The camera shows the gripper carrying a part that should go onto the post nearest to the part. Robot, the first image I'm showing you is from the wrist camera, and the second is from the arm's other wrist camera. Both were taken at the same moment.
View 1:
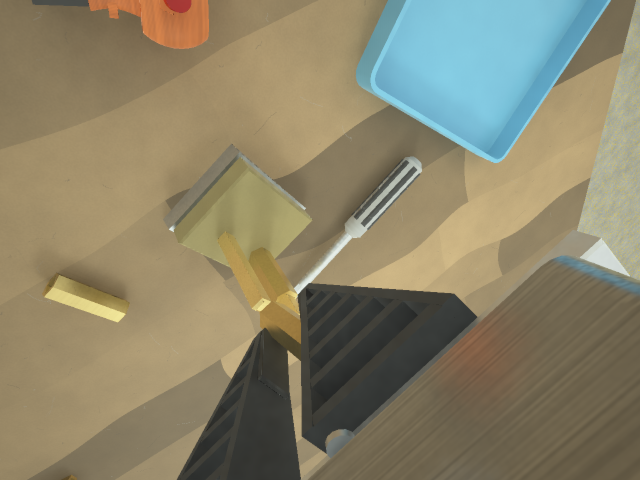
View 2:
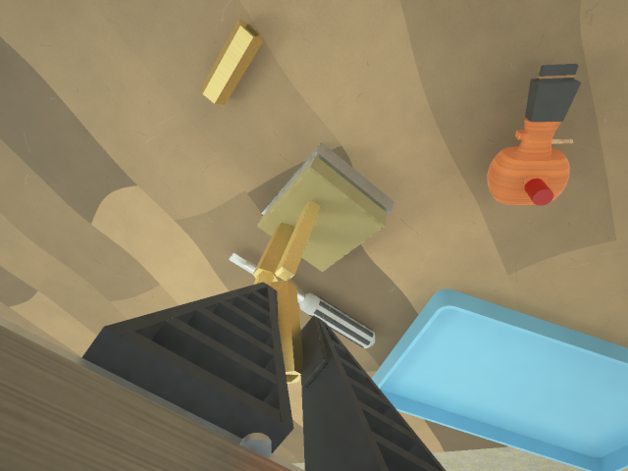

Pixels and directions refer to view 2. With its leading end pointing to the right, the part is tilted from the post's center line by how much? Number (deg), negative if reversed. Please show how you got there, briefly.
Leading end at (280, 288)
30 mm back along its center line: (285, 362)
If it were straight, that would be at (252, 356)
The difference has a component of 32.7 px to the right
At about 2.95 px/mm, that's 32.7 / 2.95 = 11.1 mm
Its rear end leans asin(11.1 / 30) = 22° that way, so its leading end points to the left
Answer: -22

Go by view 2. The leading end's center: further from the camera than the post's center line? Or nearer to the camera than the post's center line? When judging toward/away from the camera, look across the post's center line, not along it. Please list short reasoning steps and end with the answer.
View 2: leading end at (280, 288), post at (283, 276)
View 1: leading end at (271, 315), post at (263, 307)
Let g be the gap along the axis, d the offset away from view 2's camera, and s the offset to the right in view 2
s ≈ 0.6 mm
In view 2 it looks 4.7 mm out along the axis: 0.79 g + 0.61 d = 4.7
In view 1 it looks 1.5 mm across the axis (right is positive): 0.7 d + 0.71 s = 1.5
Solving: g = 4.8 mm, d = 1.5 mm
Answer: Further

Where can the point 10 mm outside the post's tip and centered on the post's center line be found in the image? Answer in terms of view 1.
(273, 326)

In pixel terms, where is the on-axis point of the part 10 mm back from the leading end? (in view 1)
(285, 325)

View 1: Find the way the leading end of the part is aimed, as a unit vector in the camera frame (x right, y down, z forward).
[-0.64, -0.24, 0.73]

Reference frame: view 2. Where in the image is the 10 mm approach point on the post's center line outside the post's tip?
(275, 295)

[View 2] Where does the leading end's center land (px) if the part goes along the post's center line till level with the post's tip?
(284, 279)

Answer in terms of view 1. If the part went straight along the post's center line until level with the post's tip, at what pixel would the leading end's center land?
(266, 306)

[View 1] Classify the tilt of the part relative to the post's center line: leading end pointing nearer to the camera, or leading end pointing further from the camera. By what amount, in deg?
16 degrees further

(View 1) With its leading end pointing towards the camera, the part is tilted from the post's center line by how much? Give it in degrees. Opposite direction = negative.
-16

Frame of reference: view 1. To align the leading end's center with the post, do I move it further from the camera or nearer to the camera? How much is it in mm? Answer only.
0.7 mm nearer
